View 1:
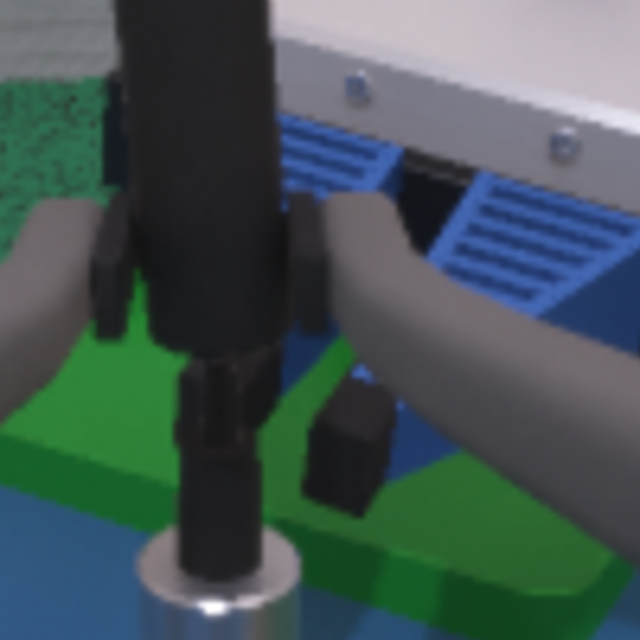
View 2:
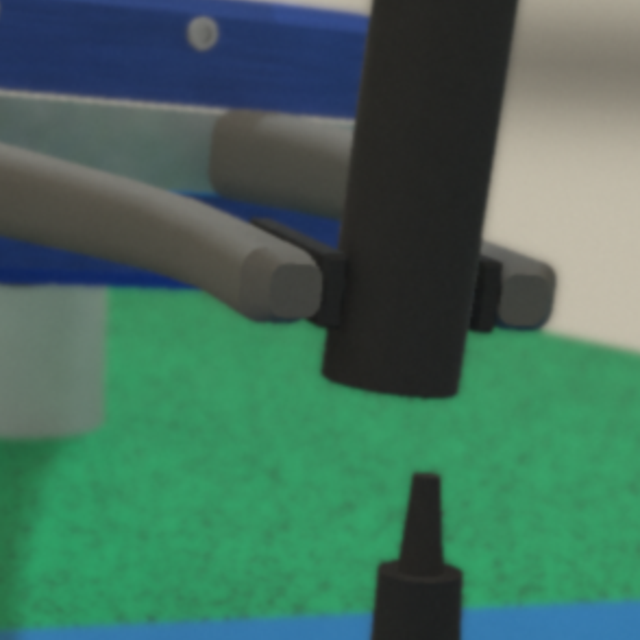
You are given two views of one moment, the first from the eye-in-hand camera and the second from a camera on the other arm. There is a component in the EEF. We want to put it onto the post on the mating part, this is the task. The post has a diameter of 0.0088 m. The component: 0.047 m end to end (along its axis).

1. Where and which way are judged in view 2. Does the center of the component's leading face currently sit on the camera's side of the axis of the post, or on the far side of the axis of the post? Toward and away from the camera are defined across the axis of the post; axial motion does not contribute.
far side

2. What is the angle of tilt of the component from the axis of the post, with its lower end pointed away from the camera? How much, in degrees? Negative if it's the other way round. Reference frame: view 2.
-2

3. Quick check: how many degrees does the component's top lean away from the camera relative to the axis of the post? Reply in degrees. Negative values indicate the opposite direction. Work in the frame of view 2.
2

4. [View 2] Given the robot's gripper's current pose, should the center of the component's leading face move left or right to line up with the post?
right

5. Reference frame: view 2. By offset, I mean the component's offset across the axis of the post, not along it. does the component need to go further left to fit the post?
no

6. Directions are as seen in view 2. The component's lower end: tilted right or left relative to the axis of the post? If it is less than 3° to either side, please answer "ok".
left

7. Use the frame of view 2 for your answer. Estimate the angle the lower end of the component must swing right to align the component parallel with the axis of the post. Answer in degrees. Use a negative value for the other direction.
5

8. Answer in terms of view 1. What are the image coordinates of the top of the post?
(220, 355)

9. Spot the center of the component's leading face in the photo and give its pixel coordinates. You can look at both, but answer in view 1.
(221, 328)

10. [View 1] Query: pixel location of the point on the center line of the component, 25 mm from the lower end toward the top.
(196, 55)

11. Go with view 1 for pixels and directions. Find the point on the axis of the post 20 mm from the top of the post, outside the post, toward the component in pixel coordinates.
(221, 155)

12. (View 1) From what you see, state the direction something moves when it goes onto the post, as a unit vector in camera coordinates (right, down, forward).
[-0.01, 0.95, 0.31]

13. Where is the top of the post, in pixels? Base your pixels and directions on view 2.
(426, 474)

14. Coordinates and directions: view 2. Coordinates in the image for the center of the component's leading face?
(389, 386)

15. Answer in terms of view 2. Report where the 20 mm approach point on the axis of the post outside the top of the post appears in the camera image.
(441, 251)

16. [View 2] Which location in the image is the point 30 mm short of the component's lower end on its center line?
(436, 59)

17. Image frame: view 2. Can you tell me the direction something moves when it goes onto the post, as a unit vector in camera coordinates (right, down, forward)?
[-0.06, 0.97, 0.22]

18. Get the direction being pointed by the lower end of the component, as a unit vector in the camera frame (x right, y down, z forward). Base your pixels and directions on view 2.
[-0.14, 0.97, 0.19]

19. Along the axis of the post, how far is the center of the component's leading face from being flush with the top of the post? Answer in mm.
7 mm

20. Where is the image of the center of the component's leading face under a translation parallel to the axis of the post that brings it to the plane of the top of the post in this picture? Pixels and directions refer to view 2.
(384, 453)

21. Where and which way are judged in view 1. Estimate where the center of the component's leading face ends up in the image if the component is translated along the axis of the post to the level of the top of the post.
(221, 395)

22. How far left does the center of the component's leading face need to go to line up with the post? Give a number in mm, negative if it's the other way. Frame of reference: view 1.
0

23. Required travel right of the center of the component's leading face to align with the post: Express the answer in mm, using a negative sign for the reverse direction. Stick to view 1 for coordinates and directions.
0
